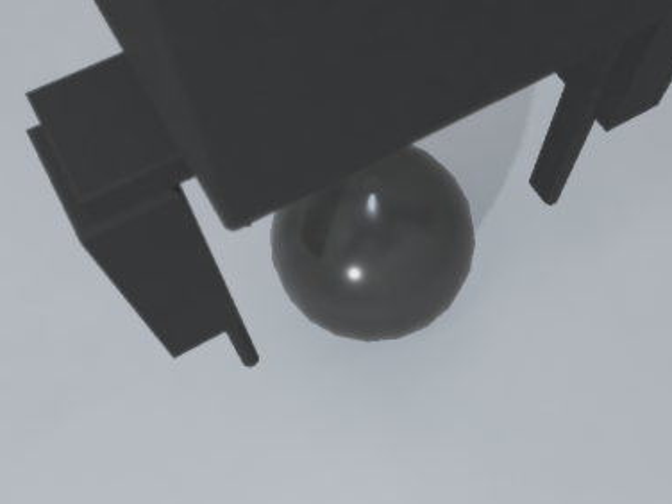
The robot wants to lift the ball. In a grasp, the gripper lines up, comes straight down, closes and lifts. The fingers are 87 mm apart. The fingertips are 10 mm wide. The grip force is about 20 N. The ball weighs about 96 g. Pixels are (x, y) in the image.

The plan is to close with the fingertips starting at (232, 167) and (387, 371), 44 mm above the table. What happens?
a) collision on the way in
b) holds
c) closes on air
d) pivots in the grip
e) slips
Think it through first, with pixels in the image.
Way in: clear.
The fingers overlap it by 16 mm from their tips.
They meet a corner or a slope.
That's too steep for friction to hold.
Answer: e
